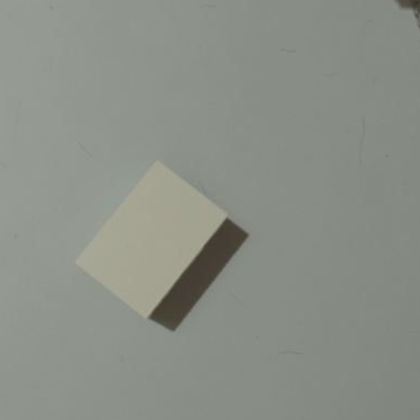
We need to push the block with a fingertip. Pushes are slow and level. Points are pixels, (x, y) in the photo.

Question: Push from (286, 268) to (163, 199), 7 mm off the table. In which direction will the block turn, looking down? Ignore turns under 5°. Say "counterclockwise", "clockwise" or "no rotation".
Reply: counterclockwise
